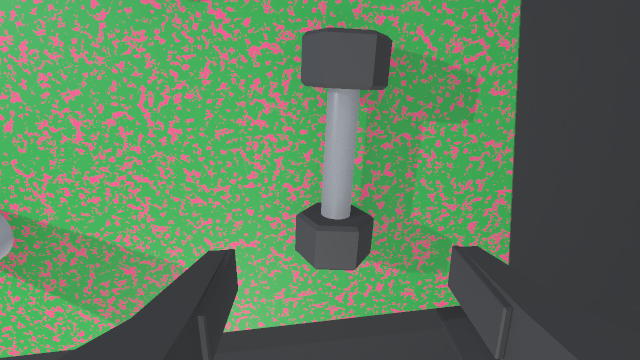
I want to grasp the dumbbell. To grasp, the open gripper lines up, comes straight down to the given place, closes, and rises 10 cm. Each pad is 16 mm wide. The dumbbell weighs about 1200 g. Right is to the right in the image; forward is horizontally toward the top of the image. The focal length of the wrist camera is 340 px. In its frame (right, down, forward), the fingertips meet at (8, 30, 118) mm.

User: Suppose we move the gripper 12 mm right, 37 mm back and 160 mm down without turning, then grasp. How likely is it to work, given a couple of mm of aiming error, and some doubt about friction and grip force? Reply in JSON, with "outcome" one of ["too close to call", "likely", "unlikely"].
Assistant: {"outcome": "too close to call"}

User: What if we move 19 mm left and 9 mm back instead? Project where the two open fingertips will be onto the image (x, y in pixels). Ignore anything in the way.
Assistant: (183, 291) and (393, 287)

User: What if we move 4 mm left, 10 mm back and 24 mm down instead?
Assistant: (240, 260) and (415, 257)

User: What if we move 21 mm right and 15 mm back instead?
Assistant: (297, 306) and (500, 302)

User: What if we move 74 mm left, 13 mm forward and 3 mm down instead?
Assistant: (15, 233) and (235, 230)
